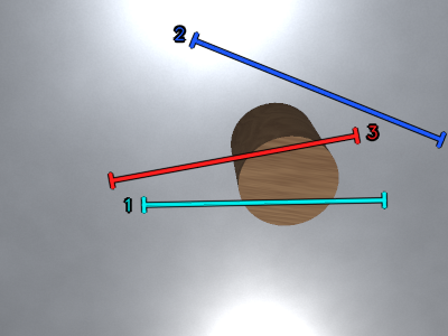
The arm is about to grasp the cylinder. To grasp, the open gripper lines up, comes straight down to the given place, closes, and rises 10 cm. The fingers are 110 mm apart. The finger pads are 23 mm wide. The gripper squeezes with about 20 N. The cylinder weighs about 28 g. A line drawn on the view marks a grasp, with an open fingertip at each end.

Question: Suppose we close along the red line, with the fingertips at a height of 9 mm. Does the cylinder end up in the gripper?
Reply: Yes.
